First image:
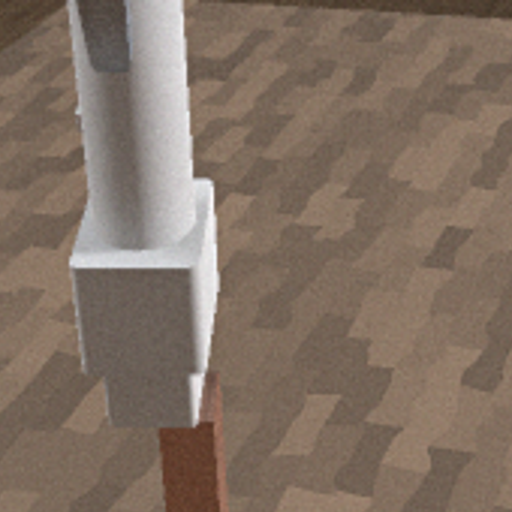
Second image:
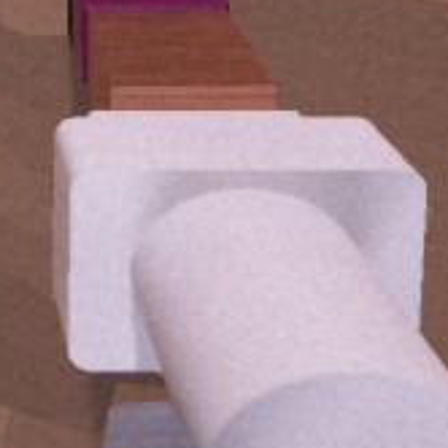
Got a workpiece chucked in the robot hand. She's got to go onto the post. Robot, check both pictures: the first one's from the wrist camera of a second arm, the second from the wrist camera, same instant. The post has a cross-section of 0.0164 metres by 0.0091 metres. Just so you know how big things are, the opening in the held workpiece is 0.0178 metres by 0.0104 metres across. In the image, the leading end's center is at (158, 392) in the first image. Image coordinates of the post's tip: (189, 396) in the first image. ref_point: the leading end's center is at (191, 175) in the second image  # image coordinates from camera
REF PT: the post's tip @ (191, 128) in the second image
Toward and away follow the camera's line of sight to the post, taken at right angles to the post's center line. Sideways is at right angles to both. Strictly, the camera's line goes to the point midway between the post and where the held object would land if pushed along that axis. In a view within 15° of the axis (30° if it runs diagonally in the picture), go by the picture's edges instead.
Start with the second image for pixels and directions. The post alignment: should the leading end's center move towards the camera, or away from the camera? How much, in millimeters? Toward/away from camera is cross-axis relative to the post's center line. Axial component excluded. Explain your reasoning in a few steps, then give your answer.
The second image: leading end at (191, 175), post at (191, 128)
The first image: leading end at (158, 392), post at (189, 396)
Let g be the gap along the axis, d the offset away from the second image's camera, and s the offset to the right in the second image
s ≈ -1.8 mm
In the second image it looks 4.5 mm out along the axis: 0.3 g + 0.95 d + 0.01 s = 4.5
In the first image it looks 0.9 mm out along the axis: 0.87 g - 0.13 d - 0.47 s = 0.9
Solving: g = 0.7 mm, d = 4.5 mm
Answer: Towards, 4.5 mm
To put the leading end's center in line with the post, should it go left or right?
Right
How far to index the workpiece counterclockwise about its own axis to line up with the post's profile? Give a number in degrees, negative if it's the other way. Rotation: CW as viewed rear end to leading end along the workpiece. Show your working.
Across its leading end, its midline runs from (85, 175) to (299, 175)
Matched to the post, that would run from (85, 176) to (299, 174)
So it's rolled about 1° clockwise
Answer: 1
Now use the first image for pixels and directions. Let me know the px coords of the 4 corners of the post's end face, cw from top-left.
(165, 372), (219, 371), (213, 421), (157, 422)
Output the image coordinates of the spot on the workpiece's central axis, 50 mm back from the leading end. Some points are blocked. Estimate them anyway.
(132, 85)
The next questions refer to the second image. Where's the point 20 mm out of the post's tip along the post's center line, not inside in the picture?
(217, 187)
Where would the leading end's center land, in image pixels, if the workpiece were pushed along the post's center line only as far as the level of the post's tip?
(190, 173)
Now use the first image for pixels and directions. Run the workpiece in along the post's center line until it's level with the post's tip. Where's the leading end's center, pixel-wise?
(159, 396)
